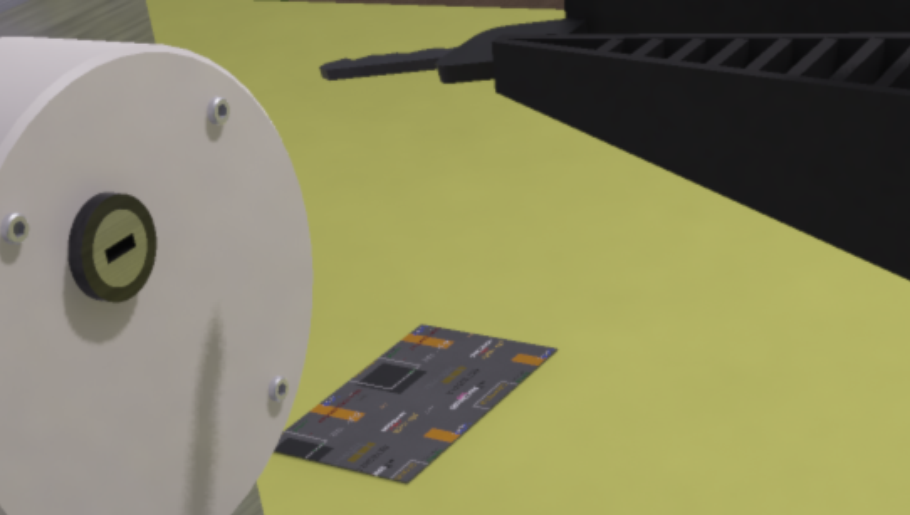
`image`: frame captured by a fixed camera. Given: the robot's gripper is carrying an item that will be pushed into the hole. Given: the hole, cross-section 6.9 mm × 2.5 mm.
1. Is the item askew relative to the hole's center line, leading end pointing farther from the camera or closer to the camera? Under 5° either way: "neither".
neither

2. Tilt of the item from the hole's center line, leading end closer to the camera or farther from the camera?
farther

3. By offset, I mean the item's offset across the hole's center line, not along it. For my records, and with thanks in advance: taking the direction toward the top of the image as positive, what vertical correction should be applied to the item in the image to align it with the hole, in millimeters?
-31.5 mm

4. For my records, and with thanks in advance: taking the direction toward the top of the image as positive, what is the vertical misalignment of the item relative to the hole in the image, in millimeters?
+31.5 mm

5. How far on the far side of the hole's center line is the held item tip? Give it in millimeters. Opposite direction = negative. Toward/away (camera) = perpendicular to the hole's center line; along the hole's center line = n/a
29.4

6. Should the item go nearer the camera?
Yes
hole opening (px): [120, 248]
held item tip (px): [323, 70]
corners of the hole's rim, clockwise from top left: [104, 250], [132, 232], [136, 246], [107, 264]
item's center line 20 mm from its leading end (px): [423, 59]
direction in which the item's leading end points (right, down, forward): [-0.86, -0.01, 0.51]
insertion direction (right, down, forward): [-0.88, -0.14, 0.46]
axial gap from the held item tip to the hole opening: 15.2 mm
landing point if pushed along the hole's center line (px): [250, 65]
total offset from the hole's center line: 43.1 mm
